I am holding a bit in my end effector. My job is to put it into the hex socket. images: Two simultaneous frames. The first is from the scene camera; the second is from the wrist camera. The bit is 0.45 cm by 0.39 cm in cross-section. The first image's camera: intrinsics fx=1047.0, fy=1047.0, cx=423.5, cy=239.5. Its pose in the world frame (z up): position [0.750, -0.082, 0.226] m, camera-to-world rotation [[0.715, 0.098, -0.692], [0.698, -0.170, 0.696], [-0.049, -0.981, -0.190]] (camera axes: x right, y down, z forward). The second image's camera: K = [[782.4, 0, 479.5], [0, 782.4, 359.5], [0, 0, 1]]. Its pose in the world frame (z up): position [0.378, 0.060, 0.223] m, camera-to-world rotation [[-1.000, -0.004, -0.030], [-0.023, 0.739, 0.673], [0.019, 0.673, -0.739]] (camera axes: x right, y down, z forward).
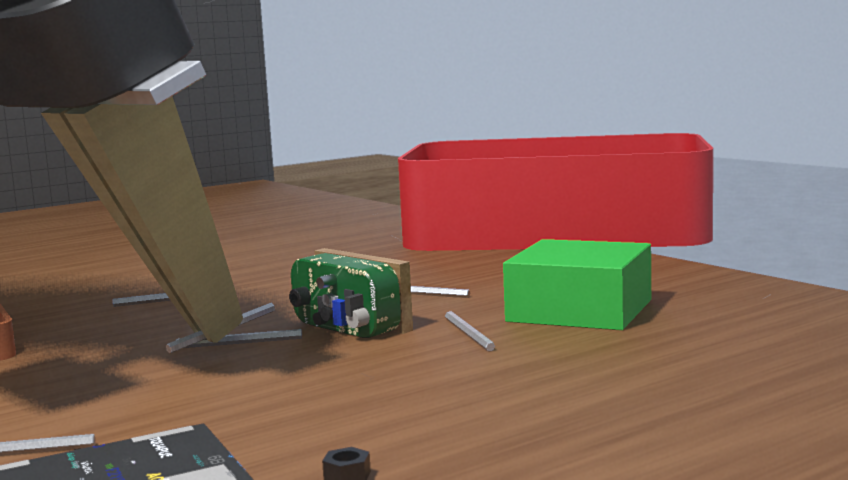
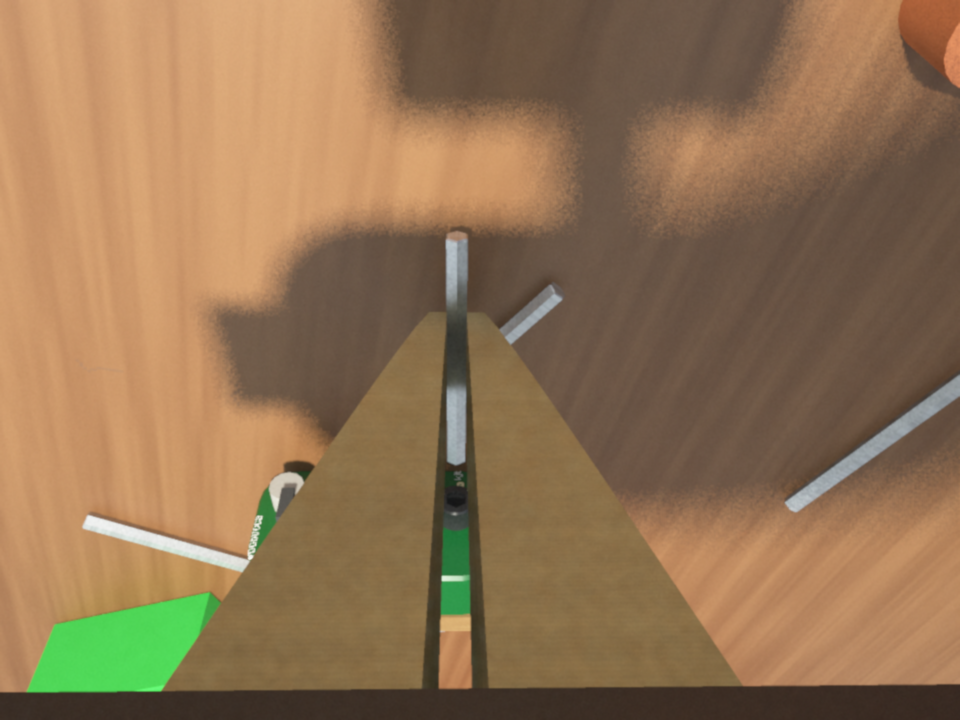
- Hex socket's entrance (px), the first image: (294, 298)
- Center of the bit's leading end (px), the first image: (272, 307)
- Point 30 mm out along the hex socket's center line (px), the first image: (240, 312)
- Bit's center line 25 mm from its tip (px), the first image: (227, 325)
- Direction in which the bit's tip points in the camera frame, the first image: [0.69, -0.27, 0.67]
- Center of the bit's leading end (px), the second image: (456, 458)
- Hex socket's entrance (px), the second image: (456, 498)
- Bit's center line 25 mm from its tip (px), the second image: (456, 368)
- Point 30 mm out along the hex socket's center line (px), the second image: (456, 408)
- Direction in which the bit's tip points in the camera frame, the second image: [-0.02, 0.81, 0.59]
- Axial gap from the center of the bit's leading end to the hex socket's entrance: 13 mm
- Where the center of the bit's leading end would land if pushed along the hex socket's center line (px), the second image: (456, 494)
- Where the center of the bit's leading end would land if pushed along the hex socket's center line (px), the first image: (294, 301)
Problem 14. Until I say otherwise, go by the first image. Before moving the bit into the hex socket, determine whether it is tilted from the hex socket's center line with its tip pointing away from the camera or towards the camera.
Towards
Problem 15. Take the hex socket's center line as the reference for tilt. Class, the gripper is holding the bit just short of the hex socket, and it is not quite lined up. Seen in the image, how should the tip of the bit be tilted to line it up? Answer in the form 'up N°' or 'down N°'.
down 5.7°
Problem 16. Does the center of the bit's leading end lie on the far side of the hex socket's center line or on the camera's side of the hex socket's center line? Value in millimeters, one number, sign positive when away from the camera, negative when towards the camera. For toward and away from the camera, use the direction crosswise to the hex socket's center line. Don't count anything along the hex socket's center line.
0
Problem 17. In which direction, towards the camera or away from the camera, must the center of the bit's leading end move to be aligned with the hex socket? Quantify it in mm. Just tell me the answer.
0 mm
